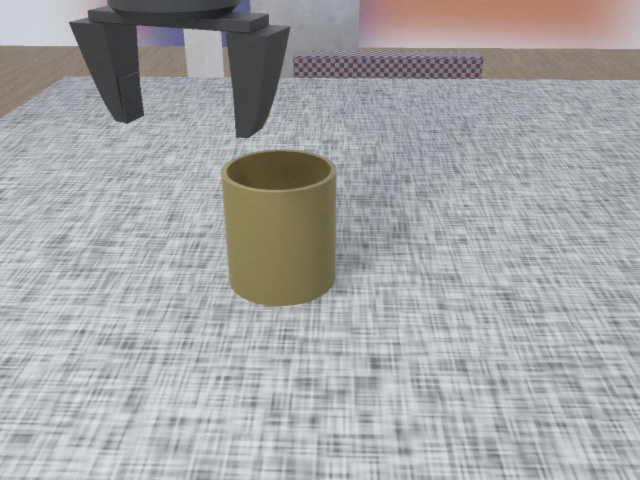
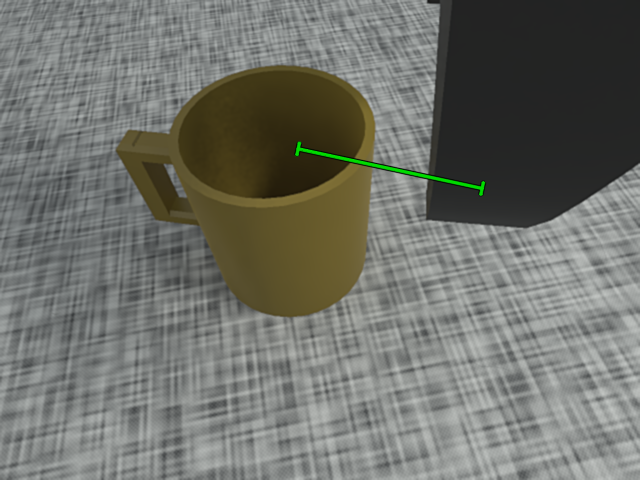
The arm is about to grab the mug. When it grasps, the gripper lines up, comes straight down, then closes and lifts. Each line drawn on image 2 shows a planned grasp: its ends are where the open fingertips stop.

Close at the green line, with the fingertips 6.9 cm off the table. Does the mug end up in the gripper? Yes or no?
Yes
